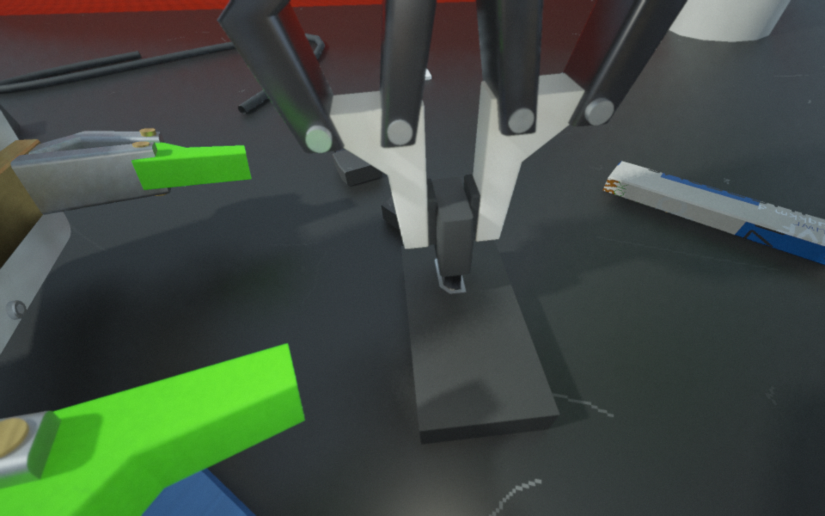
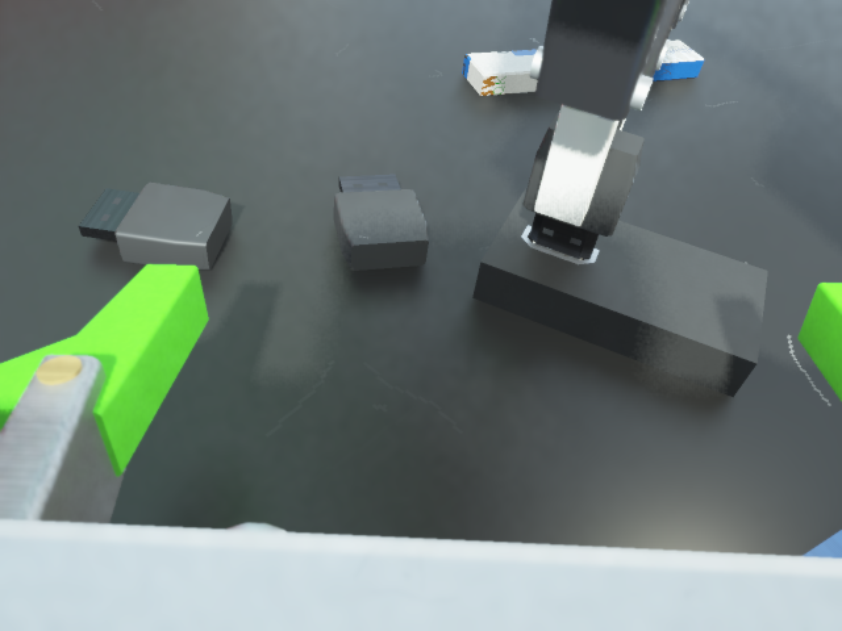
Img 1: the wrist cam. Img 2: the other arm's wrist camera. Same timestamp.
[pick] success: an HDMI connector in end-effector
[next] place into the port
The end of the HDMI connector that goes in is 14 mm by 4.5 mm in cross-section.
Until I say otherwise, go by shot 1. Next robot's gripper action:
It's lined up and straight, so push it straight in.
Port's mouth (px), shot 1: (448, 271)
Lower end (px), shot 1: (449, 271)
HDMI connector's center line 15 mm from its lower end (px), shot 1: (450, 236)
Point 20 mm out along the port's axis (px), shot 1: (450, 222)
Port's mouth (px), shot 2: (558, 246)
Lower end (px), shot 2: (559, 246)
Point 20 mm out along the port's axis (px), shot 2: (584, 168)
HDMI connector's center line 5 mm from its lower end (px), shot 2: (565, 228)
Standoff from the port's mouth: 0.2 mm
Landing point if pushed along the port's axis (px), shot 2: (559, 246)
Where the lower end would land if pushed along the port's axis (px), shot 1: (449, 272)
